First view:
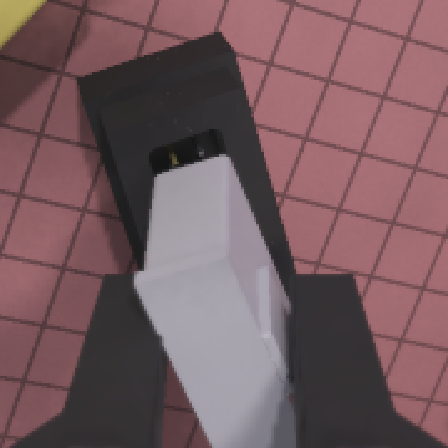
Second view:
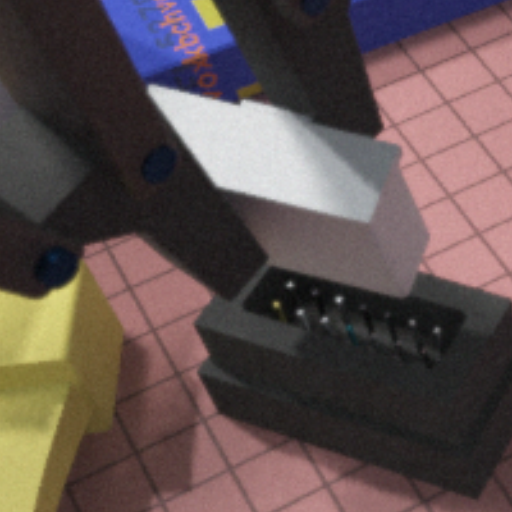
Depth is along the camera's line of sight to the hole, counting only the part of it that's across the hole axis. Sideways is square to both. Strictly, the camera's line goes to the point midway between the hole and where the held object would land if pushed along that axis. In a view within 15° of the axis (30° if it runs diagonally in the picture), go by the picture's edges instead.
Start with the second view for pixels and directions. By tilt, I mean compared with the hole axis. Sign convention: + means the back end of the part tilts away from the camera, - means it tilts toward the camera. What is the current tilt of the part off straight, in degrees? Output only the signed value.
-14

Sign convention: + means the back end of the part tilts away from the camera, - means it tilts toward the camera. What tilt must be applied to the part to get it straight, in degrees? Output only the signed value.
+14

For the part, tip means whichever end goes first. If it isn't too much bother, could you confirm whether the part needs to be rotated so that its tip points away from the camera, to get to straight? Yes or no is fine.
No

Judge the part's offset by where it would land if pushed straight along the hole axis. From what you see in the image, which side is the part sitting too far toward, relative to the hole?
The left

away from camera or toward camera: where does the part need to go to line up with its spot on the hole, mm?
toward camera, 3 mm

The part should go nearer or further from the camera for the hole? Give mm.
Nearer, 3 mm.

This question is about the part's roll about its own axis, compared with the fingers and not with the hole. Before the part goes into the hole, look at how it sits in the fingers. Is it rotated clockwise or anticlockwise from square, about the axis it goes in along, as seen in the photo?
It's rotated anticlockwise from square.

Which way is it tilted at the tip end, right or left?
right

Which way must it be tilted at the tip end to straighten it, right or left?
left

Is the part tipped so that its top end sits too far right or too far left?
left

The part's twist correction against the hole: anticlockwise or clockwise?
The twist correction is clockwise.

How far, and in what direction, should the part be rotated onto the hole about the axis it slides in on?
5 degrees clockwise
